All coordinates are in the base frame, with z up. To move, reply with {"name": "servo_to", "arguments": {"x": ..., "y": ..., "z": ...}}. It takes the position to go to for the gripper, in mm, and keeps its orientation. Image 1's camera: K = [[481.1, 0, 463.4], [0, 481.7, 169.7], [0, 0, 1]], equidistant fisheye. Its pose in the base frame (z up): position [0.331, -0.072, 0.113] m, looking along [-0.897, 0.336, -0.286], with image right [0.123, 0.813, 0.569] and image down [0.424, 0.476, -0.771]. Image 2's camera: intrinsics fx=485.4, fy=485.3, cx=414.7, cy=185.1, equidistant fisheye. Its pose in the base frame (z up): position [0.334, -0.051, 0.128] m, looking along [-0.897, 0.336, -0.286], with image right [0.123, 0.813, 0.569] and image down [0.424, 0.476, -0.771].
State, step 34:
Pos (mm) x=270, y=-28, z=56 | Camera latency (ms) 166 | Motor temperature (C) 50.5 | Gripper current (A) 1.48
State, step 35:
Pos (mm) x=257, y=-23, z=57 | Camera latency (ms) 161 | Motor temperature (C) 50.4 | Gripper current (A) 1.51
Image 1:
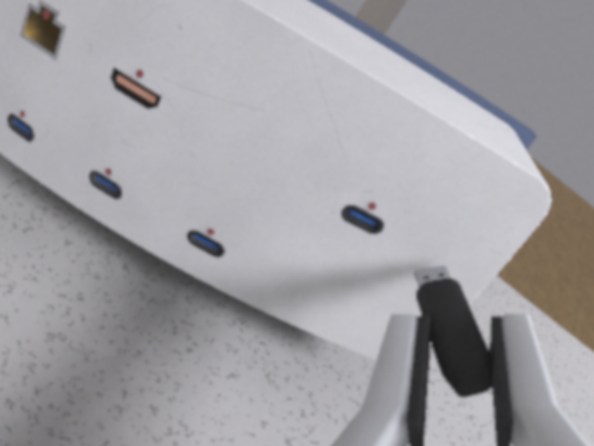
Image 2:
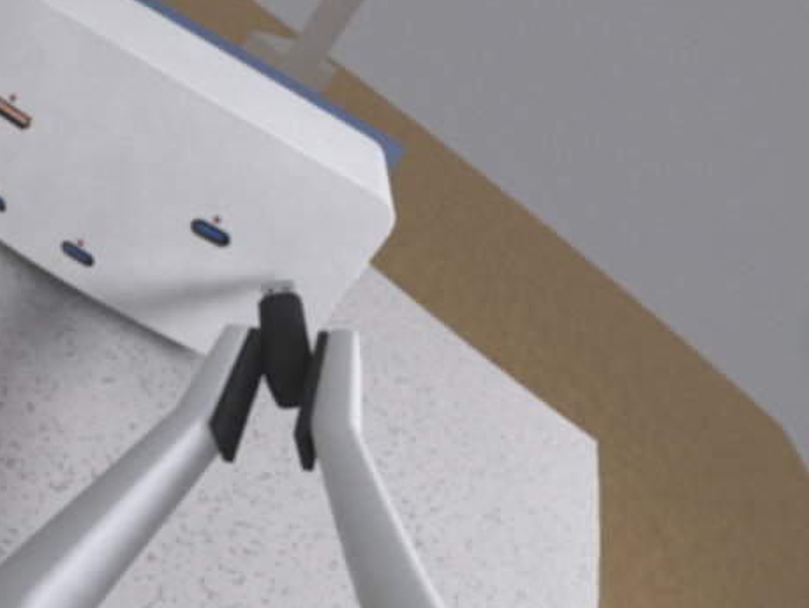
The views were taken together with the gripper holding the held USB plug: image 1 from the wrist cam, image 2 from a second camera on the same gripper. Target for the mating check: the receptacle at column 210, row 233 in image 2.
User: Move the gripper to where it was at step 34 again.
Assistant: {"name": "servo_to", "arguments": {"x": 270, "y": -28, "z": 56}}

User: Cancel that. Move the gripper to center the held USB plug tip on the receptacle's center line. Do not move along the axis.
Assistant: {"name": "servo_to", "arguments": {"x": 257, "y": -43, "z": 60}}

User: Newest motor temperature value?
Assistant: 50.4 C
